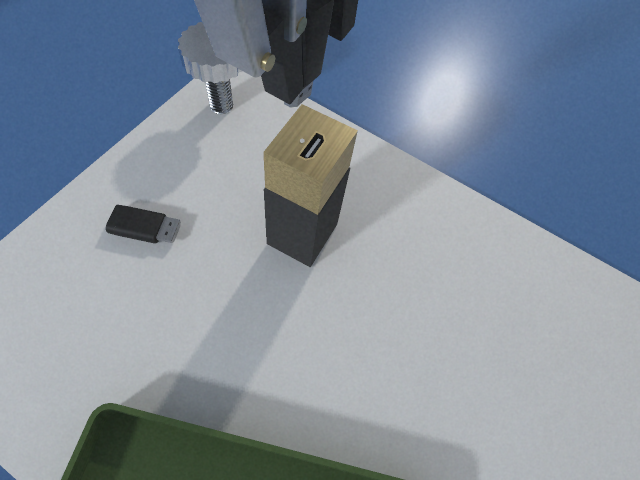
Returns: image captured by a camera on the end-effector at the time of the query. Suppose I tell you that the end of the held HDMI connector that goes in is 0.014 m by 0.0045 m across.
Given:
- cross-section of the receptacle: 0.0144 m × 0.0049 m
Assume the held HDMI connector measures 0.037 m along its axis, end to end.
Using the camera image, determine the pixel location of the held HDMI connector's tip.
(299, 98)

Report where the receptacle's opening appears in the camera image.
(313, 146)

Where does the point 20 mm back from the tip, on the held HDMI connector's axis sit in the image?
(306, 49)

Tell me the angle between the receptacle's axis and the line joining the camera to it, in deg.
40

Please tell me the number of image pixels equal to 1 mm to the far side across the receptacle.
1.9

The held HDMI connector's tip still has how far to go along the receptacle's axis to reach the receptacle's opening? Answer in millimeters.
21 mm

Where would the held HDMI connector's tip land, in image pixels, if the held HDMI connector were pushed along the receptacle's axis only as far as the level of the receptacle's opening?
(297, 136)

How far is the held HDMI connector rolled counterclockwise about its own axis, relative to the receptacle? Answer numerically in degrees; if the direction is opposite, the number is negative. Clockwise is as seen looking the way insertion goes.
-3

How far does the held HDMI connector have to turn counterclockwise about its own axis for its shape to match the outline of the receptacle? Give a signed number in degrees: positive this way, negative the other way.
3

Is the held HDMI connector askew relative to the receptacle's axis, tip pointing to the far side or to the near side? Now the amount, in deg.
9° to the near side

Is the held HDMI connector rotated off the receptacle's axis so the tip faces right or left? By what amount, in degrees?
4° left

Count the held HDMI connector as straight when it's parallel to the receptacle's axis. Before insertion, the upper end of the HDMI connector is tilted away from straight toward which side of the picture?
Right

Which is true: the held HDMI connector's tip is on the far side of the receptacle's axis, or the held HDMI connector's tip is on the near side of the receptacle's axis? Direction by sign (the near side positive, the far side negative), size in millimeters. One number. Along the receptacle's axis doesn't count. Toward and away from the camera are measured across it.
-4

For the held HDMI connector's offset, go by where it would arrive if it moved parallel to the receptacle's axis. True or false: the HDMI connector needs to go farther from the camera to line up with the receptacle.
False
